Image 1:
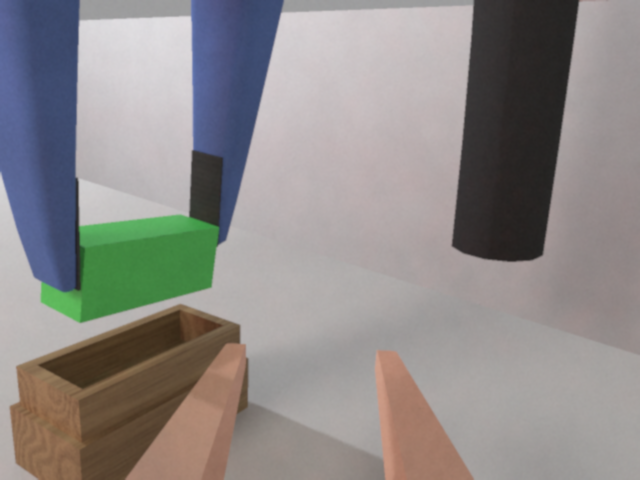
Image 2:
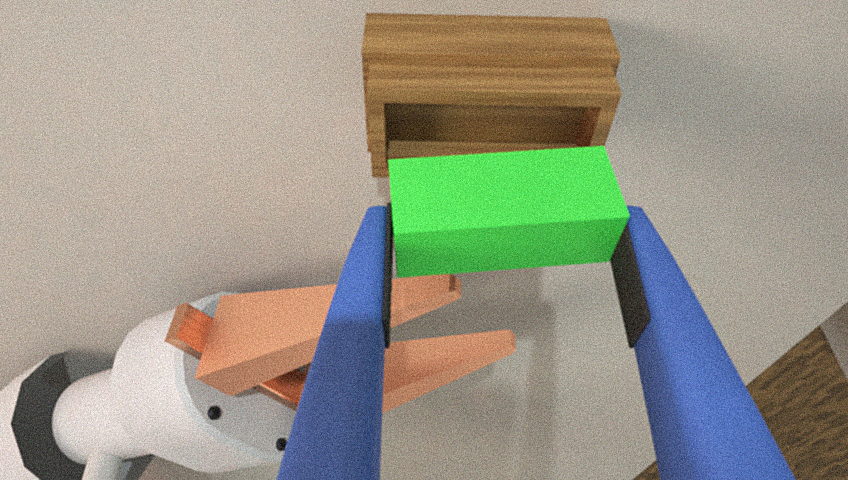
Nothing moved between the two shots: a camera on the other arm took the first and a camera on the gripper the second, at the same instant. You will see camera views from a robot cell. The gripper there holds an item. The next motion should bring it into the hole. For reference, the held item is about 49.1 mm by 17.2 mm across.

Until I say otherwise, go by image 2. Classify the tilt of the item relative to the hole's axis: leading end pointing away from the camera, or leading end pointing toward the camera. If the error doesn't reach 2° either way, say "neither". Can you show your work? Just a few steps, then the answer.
If it were straight, the item would be seen about 44° from end-on
It's seen about 50° from end-on
Its back end leans 50 - 44 = 6° away from the camera, so its leading end points toward the camera
Final answer: Toward

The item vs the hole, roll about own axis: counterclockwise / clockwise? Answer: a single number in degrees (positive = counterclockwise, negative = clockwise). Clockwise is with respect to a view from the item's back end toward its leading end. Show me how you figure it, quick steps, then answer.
Across its leading end, its midline runs from (390, 184) to (595, 170)
Matched to the hole, that would run from (390, 182) to (594, 172)
So it's rolled about 1° counterclockwise
Final answer: 1

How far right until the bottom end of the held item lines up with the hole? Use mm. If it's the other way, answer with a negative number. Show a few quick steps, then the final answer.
Leading end at (493, 177), hole at (488, 138)
Gap along the axis ≈ 15.6 mm
Pushed straight in, it lands at (488, 135)
Its miss has a component of 0.7 px right
Scale that way ≈ 3.97 px/mm
Offset = 0.7 / 3.97 = 0.2 mm
Final answer: -0.2
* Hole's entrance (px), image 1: (138, 343)
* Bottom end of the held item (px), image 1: (133, 294)
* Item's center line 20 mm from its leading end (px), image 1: (139, 230)
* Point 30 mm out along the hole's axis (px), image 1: (134, 249)
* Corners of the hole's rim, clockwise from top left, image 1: (36, 365), (179, 309), (223, 325), (82, 389)
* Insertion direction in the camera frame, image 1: [-0.04, 0.96, 0.27]
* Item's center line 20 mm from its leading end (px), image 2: (508, 246)
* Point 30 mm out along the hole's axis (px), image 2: (498, 226)
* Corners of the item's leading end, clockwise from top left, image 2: (388, 159), (603, 145), (587, 194), (391, 207)
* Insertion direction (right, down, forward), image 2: [0.00, -0.76, 0.65]
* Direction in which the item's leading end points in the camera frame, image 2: [-0.09, -0.81, 0.58]
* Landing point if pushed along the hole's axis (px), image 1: (135, 342)
